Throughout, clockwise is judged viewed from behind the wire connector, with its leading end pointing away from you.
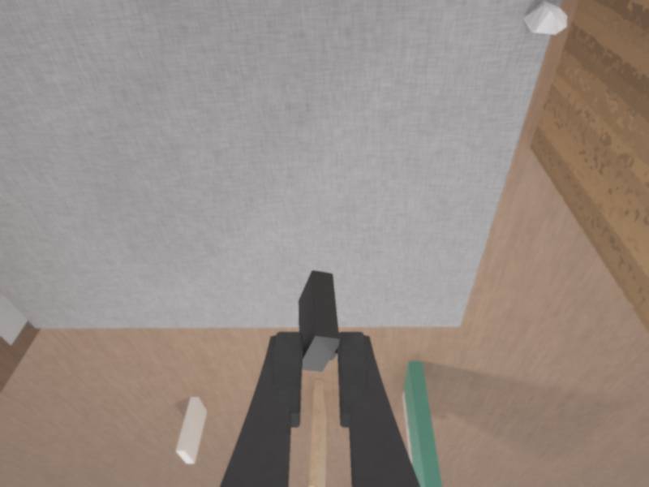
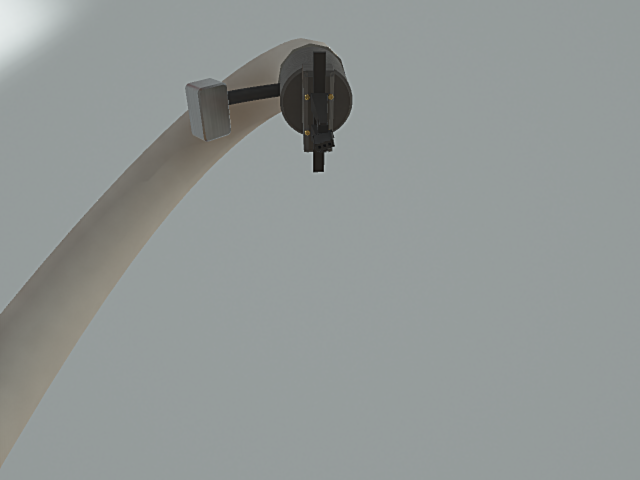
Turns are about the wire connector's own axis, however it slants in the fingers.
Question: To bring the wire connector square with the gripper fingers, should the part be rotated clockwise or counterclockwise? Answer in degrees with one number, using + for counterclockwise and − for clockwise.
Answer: +17
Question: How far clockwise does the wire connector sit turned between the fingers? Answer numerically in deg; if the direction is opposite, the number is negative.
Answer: +17
